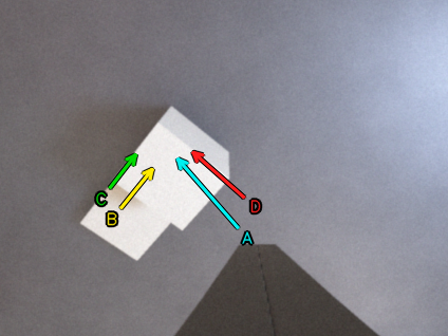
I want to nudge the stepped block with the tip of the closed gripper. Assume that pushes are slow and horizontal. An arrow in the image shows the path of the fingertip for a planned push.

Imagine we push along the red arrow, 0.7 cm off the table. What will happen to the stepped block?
It slides, and turns counterclockwise by about 30° (seen from above).
